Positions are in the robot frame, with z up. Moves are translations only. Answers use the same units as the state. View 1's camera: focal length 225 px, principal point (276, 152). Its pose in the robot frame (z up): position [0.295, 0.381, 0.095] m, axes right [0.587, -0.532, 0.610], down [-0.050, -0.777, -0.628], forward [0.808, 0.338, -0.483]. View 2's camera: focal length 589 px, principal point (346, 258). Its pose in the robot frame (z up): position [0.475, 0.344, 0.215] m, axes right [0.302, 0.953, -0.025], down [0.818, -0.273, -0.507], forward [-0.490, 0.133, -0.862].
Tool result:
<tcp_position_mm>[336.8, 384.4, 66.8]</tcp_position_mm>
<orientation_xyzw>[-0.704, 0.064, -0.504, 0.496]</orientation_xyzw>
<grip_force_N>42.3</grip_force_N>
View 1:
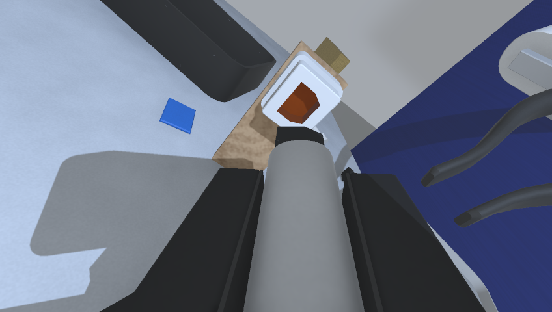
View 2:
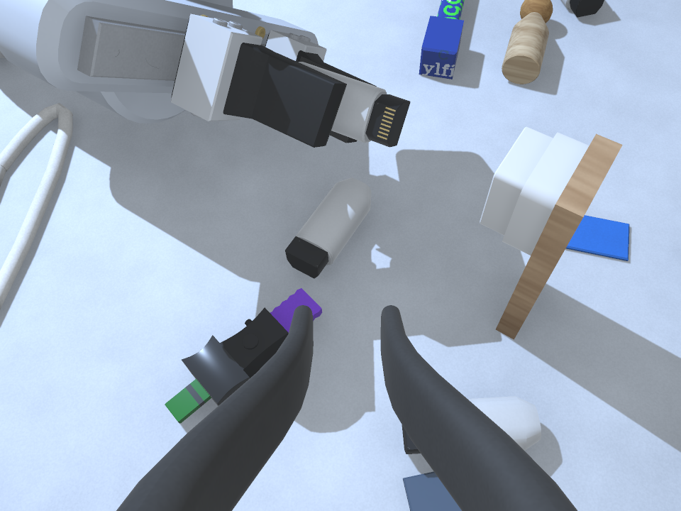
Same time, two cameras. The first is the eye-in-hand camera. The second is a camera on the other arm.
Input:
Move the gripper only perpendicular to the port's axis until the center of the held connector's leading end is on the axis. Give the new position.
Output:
[336.9, 384.3, 65.0]

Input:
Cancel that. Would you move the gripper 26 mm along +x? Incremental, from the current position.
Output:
[26.0, 0.0, 0.0]

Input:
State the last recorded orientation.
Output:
[-0.704, 0.064, -0.504, 0.496]
